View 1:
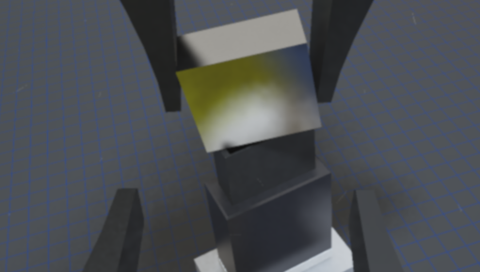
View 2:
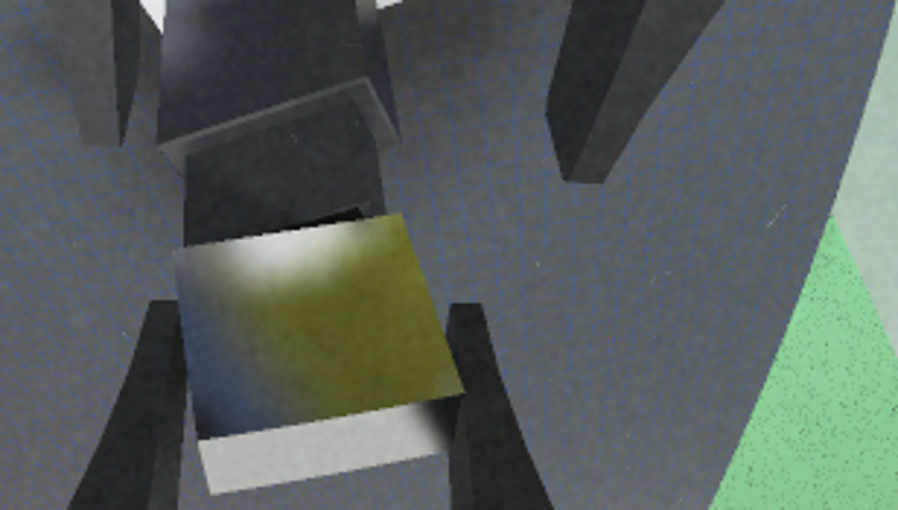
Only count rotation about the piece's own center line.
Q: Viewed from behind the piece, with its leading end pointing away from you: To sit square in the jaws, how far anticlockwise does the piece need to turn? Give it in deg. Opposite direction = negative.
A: -1.1
